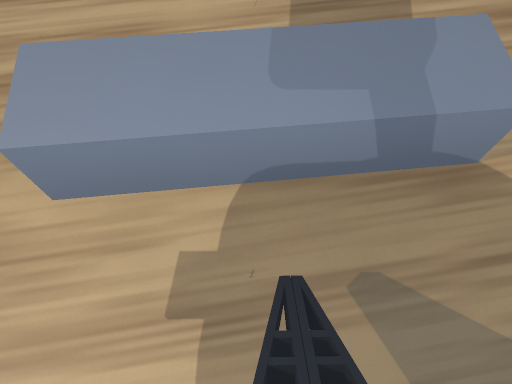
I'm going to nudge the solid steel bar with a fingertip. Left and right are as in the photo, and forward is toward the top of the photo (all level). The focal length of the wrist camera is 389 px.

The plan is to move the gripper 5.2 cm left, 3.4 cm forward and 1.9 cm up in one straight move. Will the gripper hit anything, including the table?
No
